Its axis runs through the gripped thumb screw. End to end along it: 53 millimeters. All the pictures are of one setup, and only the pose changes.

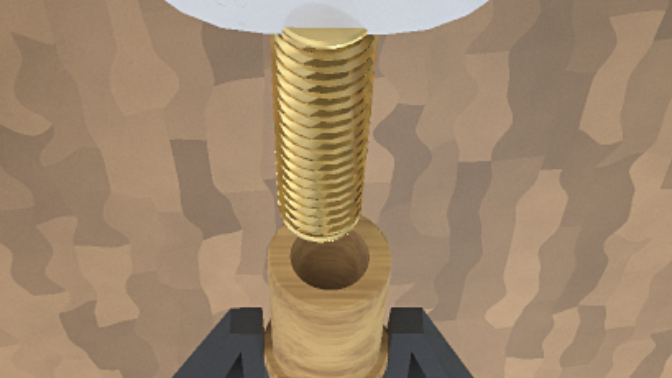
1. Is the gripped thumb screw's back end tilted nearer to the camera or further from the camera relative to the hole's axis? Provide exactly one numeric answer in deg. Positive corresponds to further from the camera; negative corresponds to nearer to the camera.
-2.5
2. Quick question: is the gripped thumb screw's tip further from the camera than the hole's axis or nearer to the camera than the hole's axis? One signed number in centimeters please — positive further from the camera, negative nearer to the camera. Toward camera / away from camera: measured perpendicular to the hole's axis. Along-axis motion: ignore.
-0.12
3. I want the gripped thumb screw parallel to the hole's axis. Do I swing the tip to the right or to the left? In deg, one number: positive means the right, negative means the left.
0.0
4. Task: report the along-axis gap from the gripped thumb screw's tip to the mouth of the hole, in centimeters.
1.11 cm

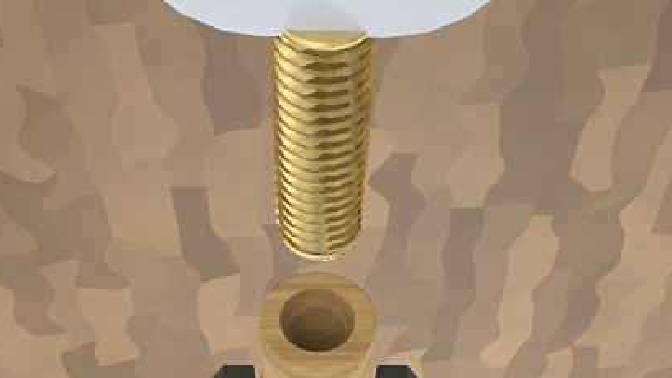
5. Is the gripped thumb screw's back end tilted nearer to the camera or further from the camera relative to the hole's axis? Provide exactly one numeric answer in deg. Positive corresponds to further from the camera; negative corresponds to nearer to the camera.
0.0
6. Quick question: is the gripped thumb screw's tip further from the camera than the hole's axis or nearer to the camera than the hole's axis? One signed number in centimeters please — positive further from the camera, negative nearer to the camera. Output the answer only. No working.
0.00
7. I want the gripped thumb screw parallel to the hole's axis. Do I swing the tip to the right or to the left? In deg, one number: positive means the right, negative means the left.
0.0
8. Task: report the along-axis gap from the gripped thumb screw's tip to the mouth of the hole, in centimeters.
1.90 cm

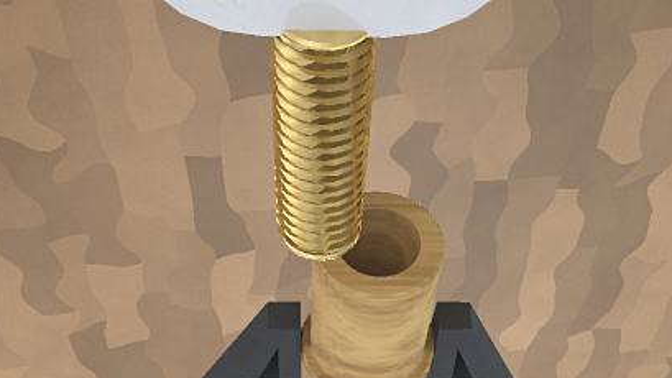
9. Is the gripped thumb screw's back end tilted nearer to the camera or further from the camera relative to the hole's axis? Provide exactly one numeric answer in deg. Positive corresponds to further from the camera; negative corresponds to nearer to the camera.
-0.1
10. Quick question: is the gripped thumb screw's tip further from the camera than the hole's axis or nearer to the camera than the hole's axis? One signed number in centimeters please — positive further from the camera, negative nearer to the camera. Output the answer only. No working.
-0.16
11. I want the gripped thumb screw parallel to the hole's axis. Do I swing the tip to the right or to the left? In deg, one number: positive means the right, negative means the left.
0.0
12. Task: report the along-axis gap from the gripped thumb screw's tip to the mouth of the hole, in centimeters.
0.38 cm

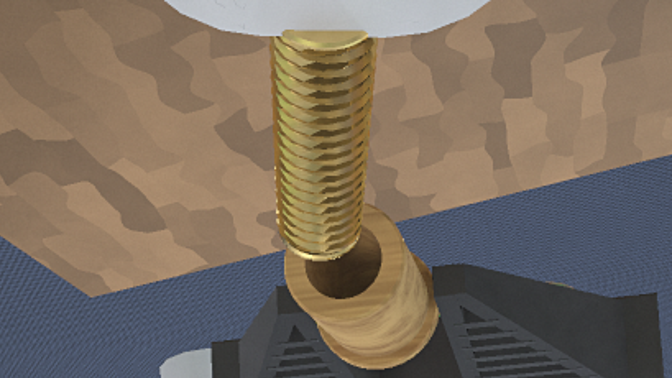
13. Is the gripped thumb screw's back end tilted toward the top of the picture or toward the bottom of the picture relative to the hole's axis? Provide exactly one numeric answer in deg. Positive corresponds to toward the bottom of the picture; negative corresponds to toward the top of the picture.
-19.3
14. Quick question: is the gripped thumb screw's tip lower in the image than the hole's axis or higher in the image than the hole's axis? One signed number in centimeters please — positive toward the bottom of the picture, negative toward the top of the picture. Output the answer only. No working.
0.00
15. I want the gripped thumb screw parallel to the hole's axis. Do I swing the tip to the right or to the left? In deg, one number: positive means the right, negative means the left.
14.3
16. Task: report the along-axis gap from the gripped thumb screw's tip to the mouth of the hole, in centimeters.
1.22 cm

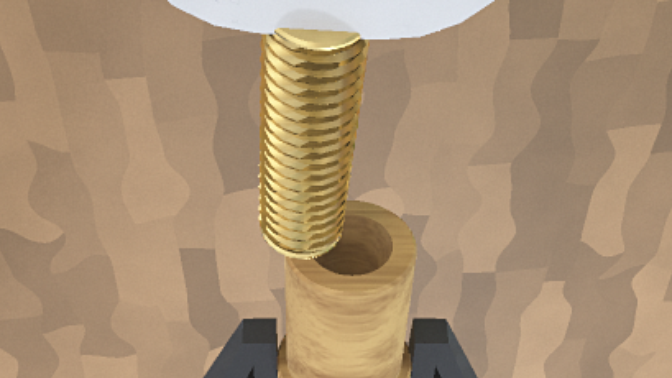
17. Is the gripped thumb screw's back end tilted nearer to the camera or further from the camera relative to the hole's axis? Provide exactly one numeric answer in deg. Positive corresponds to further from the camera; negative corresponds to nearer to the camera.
-7.7
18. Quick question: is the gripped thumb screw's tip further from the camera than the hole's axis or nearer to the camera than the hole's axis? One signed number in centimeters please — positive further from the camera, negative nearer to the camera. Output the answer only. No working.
-0.15
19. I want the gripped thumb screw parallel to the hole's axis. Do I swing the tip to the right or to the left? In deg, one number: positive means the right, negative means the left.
3.2
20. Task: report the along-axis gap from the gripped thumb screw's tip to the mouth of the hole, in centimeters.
0.41 cm

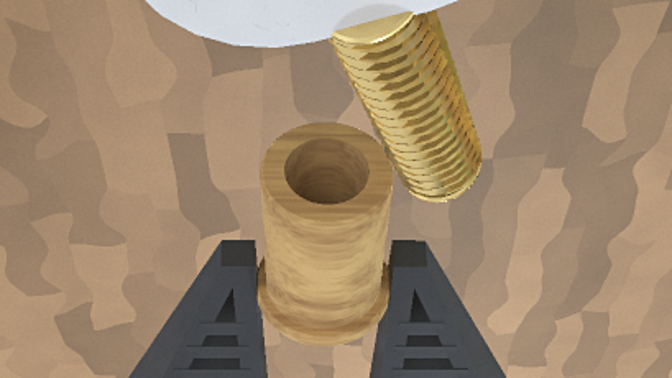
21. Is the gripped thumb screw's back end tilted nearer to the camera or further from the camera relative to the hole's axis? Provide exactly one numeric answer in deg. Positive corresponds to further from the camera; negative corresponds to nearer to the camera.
-14.1
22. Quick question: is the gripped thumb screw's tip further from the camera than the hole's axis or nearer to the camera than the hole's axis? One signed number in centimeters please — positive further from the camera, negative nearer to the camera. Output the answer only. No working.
-0.02
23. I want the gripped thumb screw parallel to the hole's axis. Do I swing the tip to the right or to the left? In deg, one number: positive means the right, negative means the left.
-18.7
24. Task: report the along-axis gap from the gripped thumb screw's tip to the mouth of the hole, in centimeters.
0.30 cm

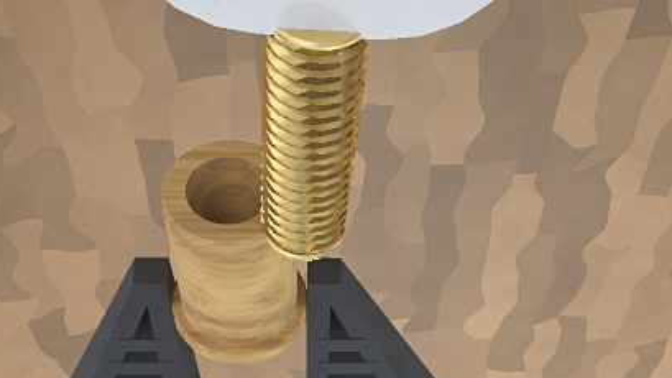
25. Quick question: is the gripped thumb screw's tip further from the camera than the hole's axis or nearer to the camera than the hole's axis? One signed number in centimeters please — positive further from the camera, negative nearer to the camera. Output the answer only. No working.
-0.64
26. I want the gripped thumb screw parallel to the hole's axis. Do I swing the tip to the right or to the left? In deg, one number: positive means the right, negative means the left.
2.6
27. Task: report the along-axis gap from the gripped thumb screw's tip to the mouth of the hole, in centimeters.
0.04 cm

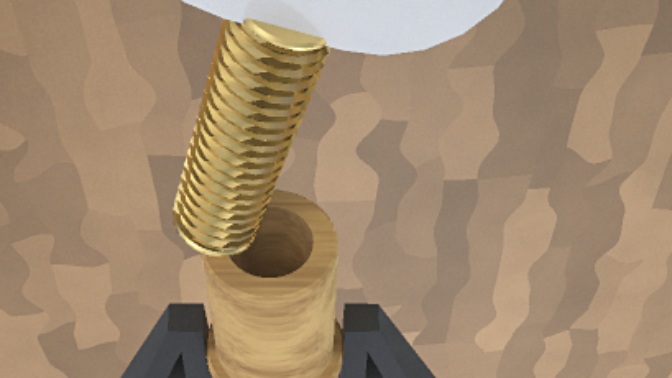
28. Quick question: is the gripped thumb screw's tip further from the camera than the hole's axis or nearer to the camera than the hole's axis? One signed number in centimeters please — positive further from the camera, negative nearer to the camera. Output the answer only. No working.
0.13
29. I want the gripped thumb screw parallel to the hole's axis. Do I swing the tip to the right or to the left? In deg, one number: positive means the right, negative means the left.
17.1
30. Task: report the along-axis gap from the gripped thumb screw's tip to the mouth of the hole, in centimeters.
0.23 cm
